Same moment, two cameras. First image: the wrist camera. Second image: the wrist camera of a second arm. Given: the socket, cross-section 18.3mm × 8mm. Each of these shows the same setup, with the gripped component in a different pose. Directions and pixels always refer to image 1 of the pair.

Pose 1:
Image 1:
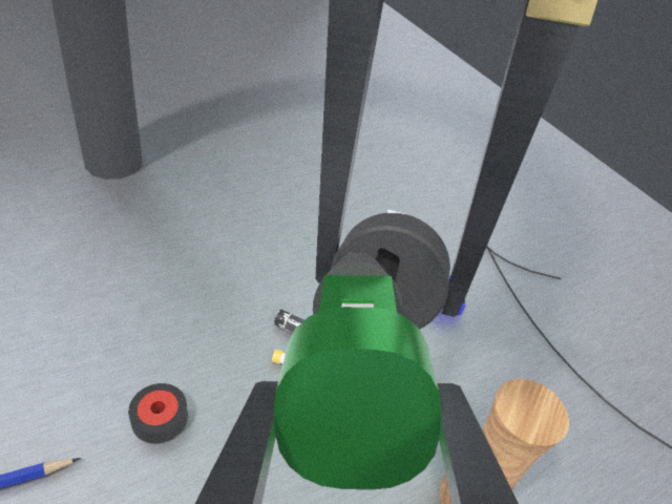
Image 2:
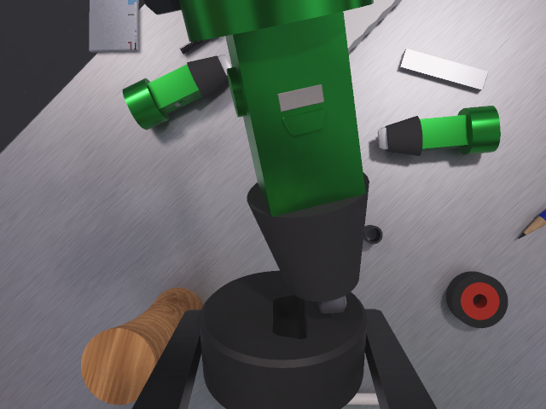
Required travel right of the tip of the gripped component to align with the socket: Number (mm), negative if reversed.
8

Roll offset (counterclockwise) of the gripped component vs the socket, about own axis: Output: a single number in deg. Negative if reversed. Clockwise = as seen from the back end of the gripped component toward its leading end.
10

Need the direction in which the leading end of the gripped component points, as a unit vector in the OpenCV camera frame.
[0.04, -0.33, 0.94]

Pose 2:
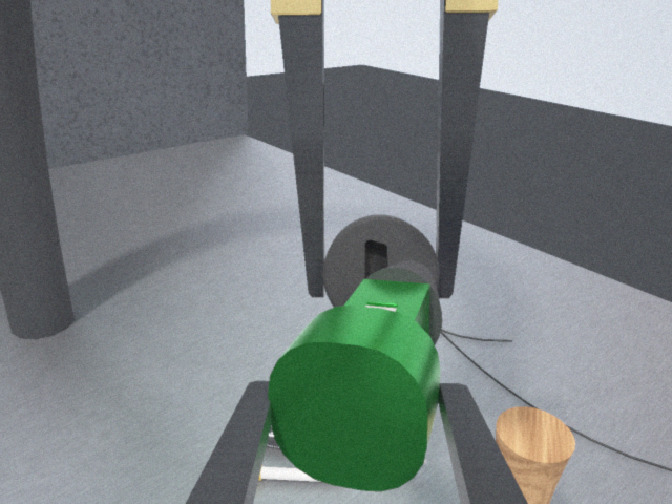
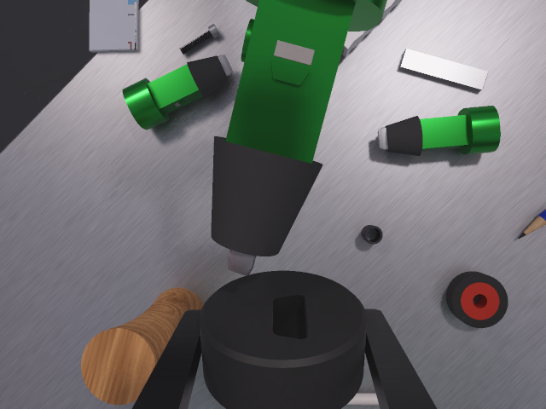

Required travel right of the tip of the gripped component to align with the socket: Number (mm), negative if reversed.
-12

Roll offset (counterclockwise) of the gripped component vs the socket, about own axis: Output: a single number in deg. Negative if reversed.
0

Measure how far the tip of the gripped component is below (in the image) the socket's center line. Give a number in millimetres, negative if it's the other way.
4

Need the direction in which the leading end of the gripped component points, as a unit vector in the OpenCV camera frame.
[0.30, -0.29, 0.91]

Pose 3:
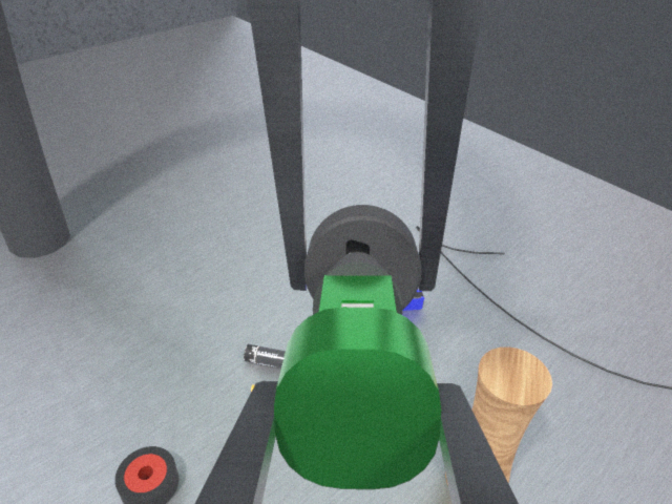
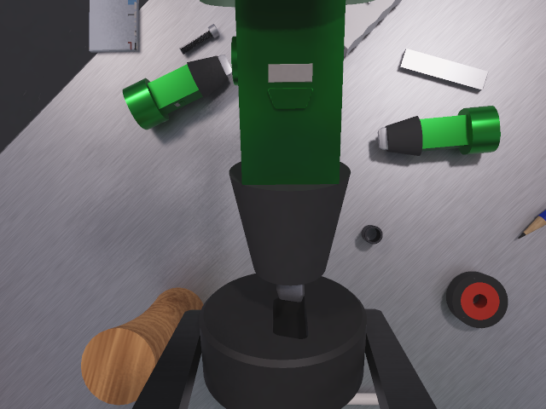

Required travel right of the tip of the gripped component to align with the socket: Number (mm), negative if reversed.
0

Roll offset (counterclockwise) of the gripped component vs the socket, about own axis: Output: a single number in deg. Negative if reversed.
0

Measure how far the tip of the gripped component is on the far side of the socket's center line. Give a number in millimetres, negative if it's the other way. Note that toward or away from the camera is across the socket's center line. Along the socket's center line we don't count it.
0

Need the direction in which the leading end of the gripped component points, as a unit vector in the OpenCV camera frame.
[0.04, -0.33, 0.94]

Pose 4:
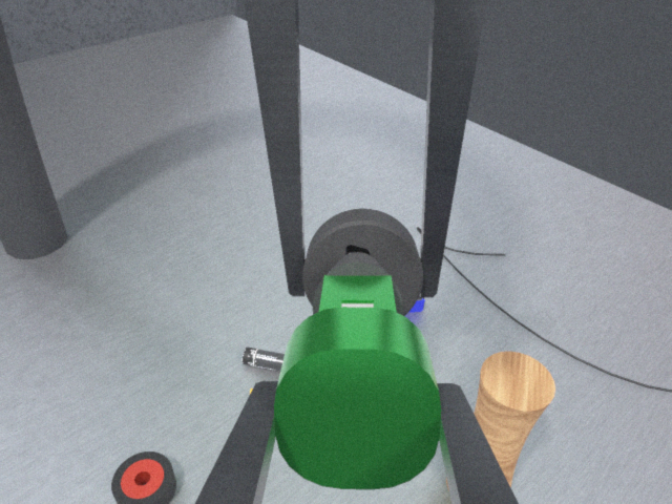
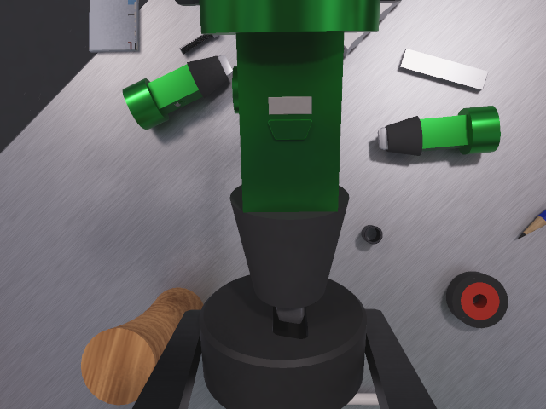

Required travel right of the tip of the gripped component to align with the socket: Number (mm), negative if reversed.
0

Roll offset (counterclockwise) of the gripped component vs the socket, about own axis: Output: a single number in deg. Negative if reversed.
0

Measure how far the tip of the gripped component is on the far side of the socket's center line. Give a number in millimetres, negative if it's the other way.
0

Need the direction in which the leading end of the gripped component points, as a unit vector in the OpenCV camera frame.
[0.04, -0.33, 0.94]

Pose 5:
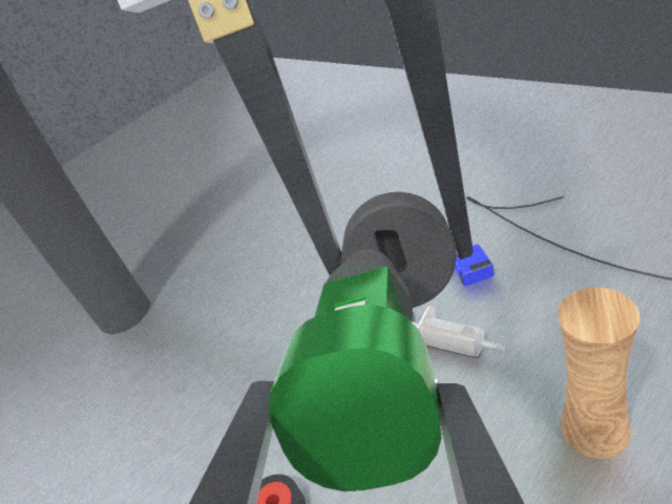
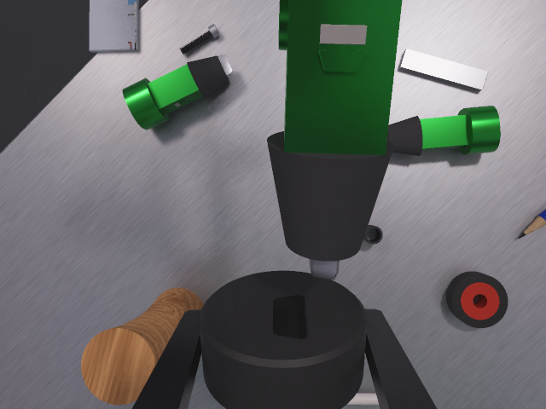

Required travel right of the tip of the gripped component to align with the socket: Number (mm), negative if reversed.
7

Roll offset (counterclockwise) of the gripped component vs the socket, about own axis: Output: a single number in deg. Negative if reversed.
0

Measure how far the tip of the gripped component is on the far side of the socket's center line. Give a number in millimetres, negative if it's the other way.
1

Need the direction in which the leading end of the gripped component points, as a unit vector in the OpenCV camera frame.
[0.10, -0.35, 0.93]

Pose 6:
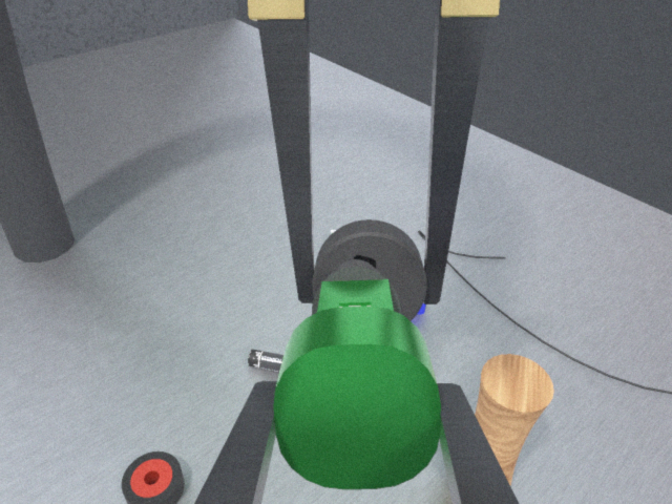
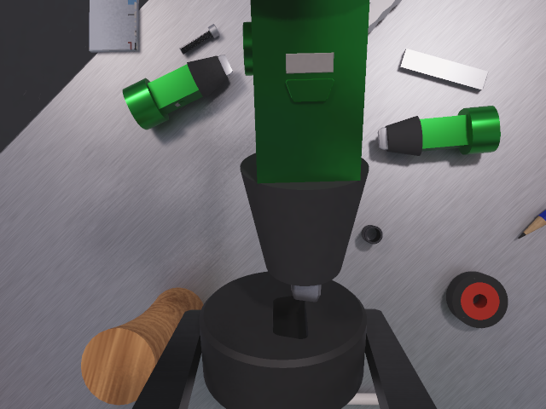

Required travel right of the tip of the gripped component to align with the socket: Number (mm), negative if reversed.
3

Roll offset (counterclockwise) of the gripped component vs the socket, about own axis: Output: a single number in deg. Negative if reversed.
2

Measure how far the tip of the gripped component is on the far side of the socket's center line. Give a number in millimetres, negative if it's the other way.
-4

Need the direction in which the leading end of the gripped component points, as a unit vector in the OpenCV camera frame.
[0.03, -0.29, 0.96]
